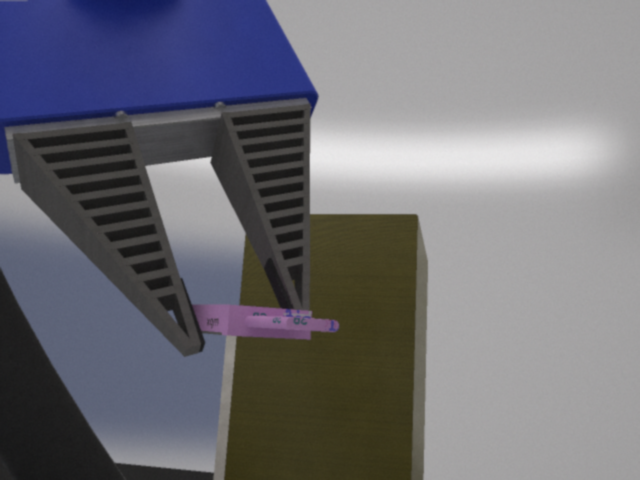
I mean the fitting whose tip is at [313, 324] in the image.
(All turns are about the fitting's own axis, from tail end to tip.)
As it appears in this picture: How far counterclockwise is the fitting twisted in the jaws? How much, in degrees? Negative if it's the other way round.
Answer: -18
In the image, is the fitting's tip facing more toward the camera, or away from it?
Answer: Toward
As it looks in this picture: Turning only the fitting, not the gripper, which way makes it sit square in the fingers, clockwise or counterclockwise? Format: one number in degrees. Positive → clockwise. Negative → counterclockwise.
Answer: -18
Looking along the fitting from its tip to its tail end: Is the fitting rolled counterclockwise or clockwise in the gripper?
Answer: Clockwise
